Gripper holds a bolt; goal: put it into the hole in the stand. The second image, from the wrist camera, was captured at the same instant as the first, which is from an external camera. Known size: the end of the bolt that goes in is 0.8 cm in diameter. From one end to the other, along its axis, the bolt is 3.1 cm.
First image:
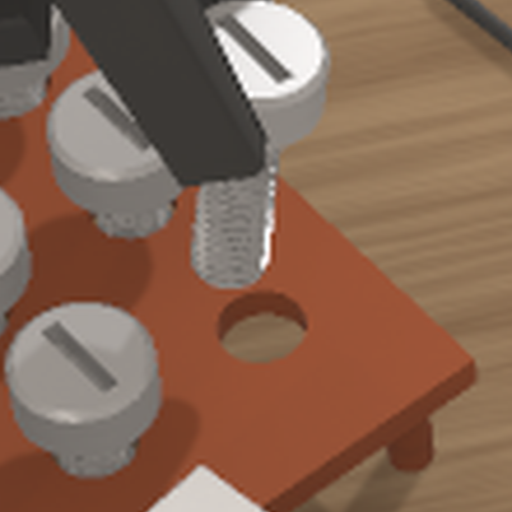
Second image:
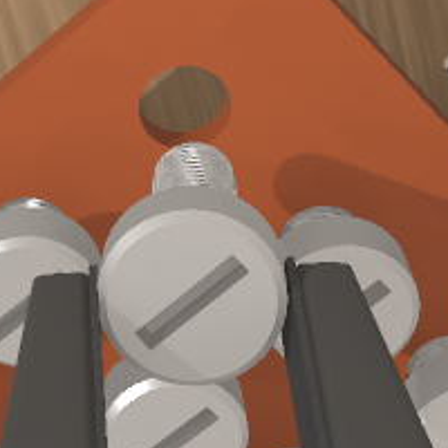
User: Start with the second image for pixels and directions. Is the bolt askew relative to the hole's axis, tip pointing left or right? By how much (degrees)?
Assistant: right, 4°
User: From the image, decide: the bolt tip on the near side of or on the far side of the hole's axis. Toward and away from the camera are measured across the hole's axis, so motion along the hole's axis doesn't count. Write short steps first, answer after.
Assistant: The second image: tip at (194, 179), hole at (185, 108)
The first image: tip at (228, 262), hole at (261, 326)
Let g be the gap along the axis, d the offset away from the second image's camera, and s the offset to the right in the second image
s ≈ -0.4 mm
In the second image it looks 7.0 mm out along the axis: 0.43 g + 0.9 d = 7.0
In the first image it looks 7.0 mm out along the axis: 0.61 g - 0.01 d - 0.79 s = 7.0
Solving: g = 11.0 mm, d = 2.5 mm
Answer: far side
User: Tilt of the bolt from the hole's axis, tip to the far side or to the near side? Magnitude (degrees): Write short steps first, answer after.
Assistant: If it were straight, the bolt would be seen about 28° from end-on
It's seen about 18° from end-on
Its tail end leans 28 - 18 = 10° to the near side, so its tip points to the far side
Answer: far side, 10°
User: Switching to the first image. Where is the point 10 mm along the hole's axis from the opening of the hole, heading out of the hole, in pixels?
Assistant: (253, 268)
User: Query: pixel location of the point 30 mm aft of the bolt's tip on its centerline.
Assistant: (253, 58)
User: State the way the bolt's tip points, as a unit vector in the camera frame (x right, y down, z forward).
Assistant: [-0.14, 0.65, 0.75]
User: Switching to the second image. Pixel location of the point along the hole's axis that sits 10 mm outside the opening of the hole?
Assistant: (193, 151)
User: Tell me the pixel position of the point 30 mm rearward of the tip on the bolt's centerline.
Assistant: (191, 295)
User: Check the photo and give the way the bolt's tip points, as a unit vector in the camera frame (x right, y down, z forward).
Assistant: [0.12, -0.30, 0.95]
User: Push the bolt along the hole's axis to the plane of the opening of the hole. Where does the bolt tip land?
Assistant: (185, 129)
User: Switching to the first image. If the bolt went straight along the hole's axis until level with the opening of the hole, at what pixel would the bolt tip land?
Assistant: (237, 327)
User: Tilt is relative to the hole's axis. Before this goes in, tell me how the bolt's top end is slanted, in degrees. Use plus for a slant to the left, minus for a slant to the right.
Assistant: -10°
